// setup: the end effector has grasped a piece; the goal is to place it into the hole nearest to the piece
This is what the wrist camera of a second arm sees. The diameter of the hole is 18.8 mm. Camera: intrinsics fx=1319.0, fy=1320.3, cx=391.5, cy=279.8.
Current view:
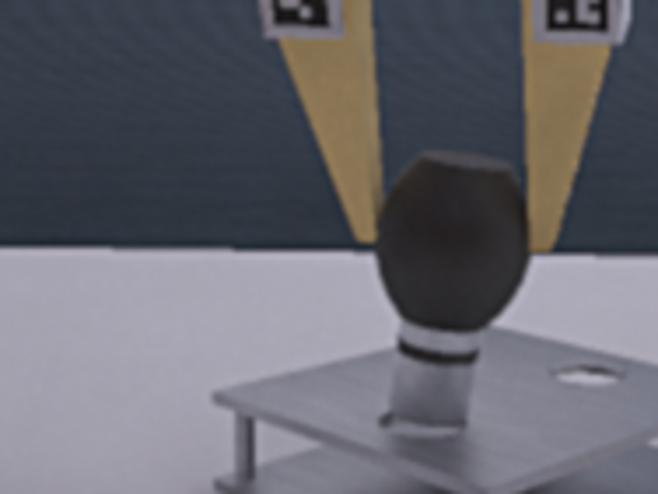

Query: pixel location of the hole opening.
(422, 421)
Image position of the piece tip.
(427, 413)
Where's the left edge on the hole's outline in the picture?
(380, 421)
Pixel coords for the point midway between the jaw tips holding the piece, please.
(455, 241)
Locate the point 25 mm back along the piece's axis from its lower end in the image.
(443, 307)
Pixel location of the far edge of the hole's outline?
(422, 409)
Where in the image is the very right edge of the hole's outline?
(464, 422)
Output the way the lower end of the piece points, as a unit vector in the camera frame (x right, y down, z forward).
[-0.14, 0.96, 0.24]
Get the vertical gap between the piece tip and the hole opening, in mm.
1.3 mm
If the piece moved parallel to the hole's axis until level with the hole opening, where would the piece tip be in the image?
(427, 418)
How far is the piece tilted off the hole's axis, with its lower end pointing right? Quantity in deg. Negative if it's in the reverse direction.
-7
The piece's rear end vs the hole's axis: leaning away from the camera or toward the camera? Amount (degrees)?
Toward, 2°
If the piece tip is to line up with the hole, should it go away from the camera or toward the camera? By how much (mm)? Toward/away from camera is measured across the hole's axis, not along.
Unclear from this view: probably between 7.0 mm toward and 4.0 mm away. A closer look or another angle would help.
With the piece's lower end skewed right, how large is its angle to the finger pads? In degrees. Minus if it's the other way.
-7
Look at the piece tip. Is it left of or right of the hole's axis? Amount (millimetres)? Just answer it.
Right, 1.1 mm
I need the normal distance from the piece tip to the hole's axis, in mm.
2.7 mm
